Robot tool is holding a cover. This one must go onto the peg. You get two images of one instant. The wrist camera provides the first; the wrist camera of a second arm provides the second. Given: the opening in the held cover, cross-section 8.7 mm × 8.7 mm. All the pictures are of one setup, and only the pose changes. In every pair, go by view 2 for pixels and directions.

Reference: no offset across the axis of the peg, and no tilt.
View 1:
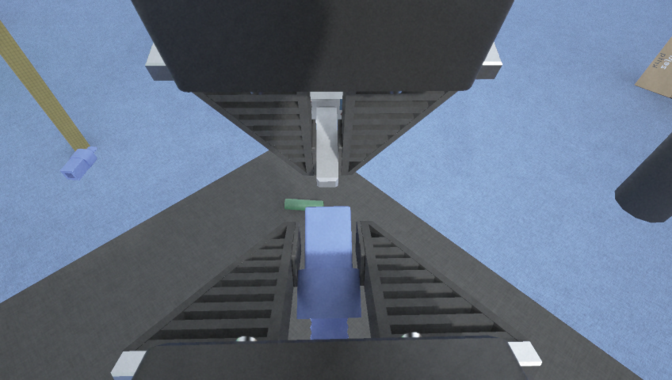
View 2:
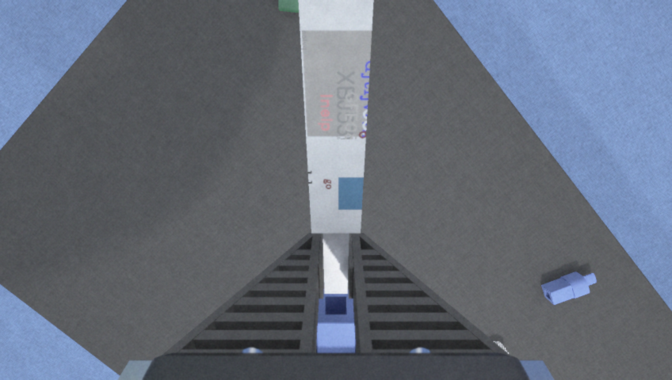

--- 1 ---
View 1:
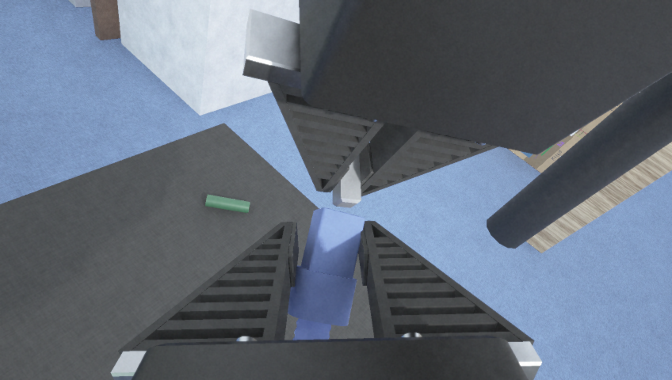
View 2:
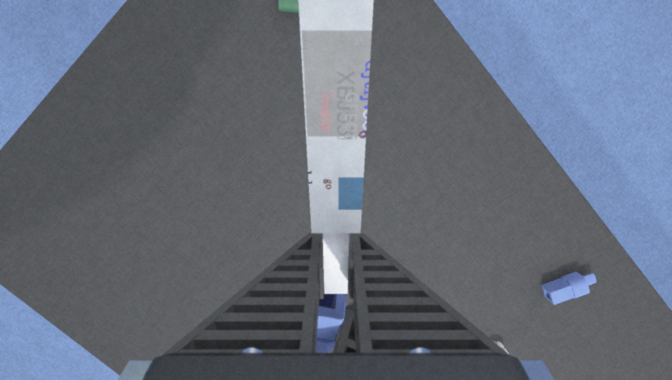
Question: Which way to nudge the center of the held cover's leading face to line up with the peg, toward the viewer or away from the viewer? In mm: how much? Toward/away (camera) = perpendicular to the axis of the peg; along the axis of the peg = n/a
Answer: Away, 1.2 mm
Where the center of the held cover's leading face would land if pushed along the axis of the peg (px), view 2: x=325, y=289
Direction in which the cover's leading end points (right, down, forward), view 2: [0.16, -0.67, -0.73]
